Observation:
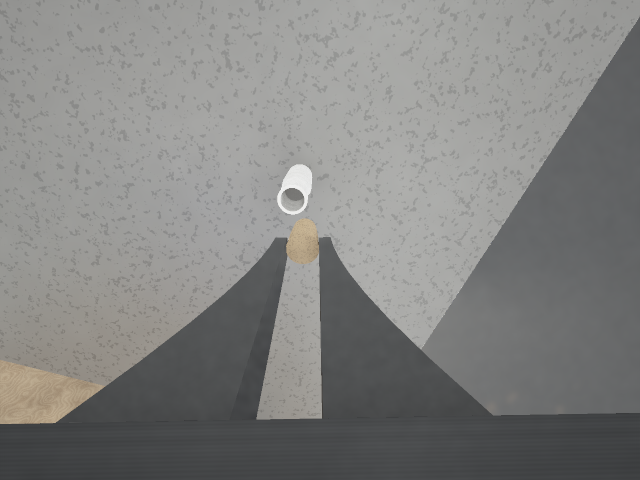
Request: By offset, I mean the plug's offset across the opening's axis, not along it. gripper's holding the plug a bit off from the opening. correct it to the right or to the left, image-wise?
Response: to the left
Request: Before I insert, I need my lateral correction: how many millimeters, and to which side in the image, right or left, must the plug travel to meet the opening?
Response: 12 mm, left
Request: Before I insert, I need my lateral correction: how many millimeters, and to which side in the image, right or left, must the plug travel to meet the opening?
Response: 12 mm, left
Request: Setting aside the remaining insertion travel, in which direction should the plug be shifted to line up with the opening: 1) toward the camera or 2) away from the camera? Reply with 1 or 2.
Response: 1
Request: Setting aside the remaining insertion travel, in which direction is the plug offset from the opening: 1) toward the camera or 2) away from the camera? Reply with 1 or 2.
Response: 2
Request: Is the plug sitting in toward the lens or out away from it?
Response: out
